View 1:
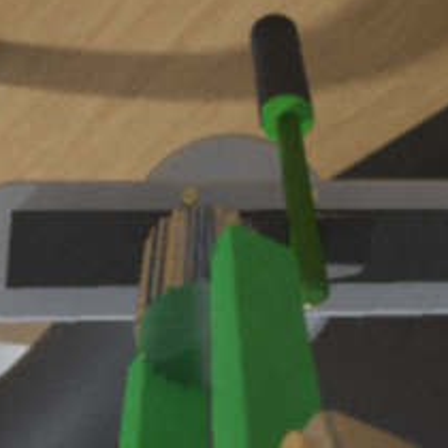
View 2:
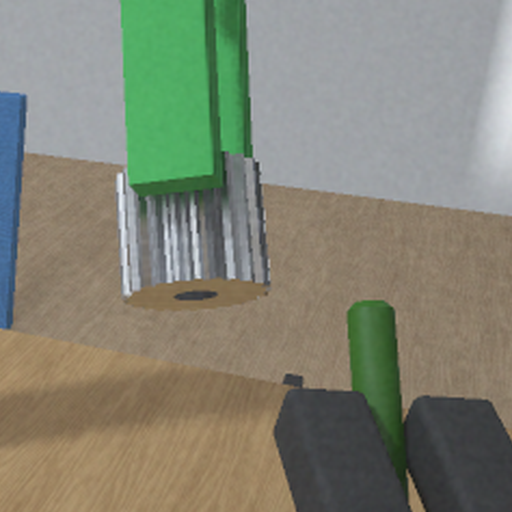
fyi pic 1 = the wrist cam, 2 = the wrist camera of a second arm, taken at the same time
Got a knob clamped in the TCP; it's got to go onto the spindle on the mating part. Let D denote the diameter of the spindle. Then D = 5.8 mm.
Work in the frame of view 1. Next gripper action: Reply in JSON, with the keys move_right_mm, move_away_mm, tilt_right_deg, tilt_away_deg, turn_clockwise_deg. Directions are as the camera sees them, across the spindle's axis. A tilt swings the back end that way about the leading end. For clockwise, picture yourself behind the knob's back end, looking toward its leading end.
{"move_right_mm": 17.8, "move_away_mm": 13.4, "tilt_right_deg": 1, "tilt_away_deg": 2, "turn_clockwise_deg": 0}
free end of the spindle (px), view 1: [314, 297]
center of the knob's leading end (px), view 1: [205, 255]
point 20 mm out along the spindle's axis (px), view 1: [328, 394]
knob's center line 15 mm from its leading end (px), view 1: [203, 322]
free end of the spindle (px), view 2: [369, 302]
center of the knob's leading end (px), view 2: [195, 295]
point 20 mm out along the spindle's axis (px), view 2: [358, 153]
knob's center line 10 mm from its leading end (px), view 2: [190, 226]
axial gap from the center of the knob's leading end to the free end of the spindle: 2.9 mm
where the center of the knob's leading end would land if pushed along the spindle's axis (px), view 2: [196, 316]
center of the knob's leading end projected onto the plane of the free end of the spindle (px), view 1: [205, 243]
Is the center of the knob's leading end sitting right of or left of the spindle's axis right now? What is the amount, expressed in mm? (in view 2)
left, 22.0 mm
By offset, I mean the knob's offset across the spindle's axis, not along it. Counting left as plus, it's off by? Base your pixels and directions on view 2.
22.0 mm
